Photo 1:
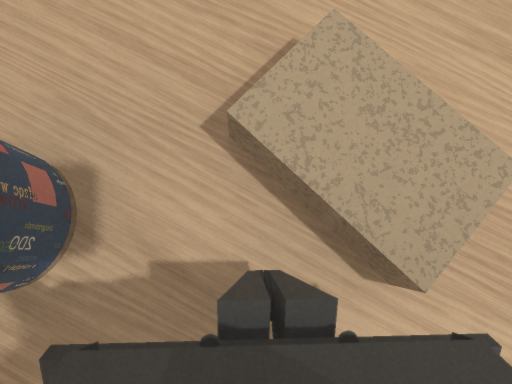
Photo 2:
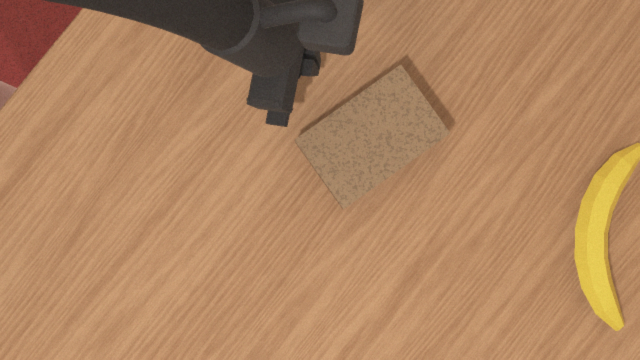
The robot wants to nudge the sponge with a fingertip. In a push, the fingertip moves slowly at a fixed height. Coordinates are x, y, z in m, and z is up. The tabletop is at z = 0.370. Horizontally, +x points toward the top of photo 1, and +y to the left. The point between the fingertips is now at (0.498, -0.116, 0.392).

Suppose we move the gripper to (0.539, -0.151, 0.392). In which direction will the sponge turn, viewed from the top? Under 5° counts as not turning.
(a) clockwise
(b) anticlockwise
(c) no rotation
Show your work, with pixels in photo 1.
The push goes from (263, 279) to (343, 181).
In photo 1, it goes mostly up.
The center of mass is at (362, 150). Projected to the push's height, it's at (369, 145).
The push's line passes through the center of mass.
Pushing up, through the center of mass, slides it with almost no turn.
Answer: c
